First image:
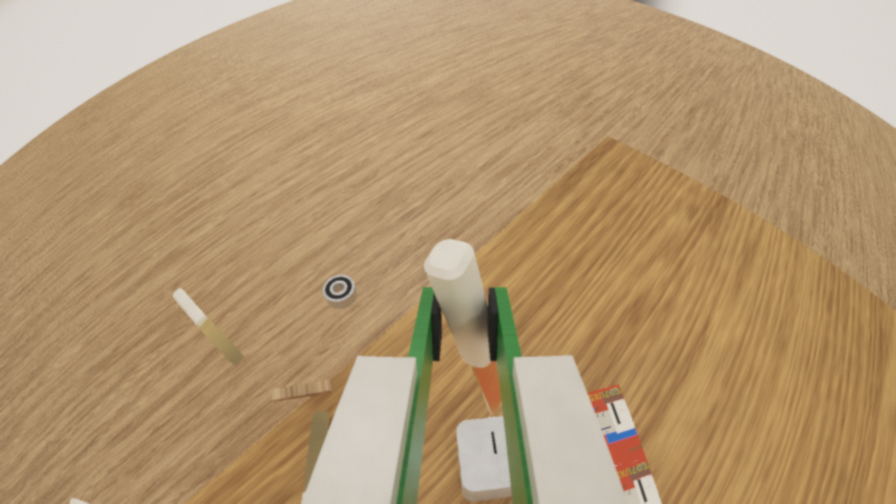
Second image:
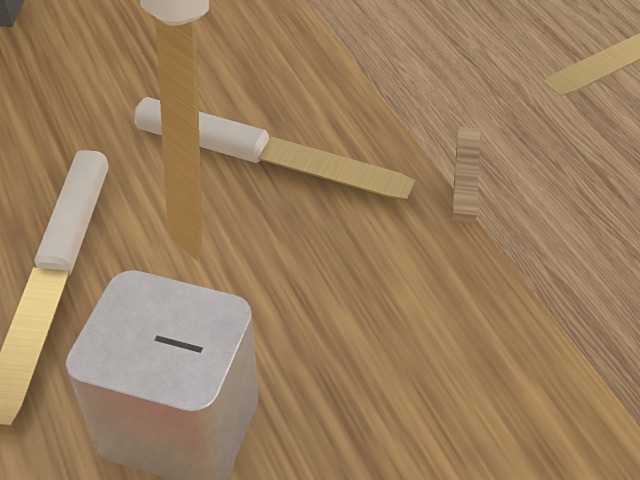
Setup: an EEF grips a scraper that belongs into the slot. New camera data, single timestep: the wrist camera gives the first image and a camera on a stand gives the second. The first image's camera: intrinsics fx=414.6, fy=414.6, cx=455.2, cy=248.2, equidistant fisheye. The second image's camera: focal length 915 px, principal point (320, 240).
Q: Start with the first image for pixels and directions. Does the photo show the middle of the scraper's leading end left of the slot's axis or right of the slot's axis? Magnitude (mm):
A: Left, 2.5 mm
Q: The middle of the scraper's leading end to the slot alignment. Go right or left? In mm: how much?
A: Right, 2.5 mm
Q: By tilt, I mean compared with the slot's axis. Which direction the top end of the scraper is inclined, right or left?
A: It is inclined to the left.
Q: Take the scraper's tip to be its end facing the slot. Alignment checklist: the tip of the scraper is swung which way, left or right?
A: right
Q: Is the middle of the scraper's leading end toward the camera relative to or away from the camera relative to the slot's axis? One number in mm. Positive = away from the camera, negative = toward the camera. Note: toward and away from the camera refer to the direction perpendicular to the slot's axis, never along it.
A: 7.8
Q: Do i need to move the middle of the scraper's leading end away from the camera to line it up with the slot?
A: No
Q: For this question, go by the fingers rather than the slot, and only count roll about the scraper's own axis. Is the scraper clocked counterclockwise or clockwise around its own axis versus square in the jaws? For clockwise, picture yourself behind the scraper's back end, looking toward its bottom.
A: Clockwise
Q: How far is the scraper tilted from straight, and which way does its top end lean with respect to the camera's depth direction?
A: 3 degrees, top end toward the camera
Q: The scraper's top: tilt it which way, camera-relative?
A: Away from the camera.
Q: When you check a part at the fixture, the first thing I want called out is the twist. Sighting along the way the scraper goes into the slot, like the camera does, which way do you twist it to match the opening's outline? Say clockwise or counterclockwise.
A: counterclockwise
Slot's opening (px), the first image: (494, 442)
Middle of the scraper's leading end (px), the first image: (498, 406)
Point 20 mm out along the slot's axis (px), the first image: (496, 434)
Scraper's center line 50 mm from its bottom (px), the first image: (486, 372)
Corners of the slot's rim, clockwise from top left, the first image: (490, 431), (494, 431), (497, 453), (494, 454)
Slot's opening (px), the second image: (178, 344)
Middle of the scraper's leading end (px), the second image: (185, 249)
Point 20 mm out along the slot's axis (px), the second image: (171, 307)
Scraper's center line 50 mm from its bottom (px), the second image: (178, 94)
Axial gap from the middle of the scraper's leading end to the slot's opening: 51.3 mm
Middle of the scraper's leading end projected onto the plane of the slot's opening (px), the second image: (201, 351)
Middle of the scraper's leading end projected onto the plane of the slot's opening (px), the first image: (492, 431)
